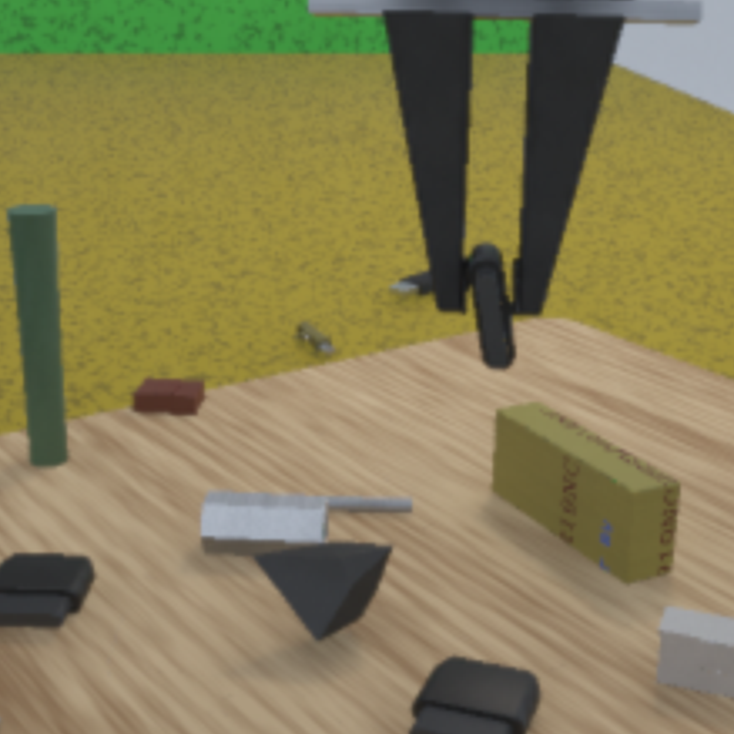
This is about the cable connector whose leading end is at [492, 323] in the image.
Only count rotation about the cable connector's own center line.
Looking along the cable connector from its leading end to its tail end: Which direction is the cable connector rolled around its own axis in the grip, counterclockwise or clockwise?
Counterclockwise
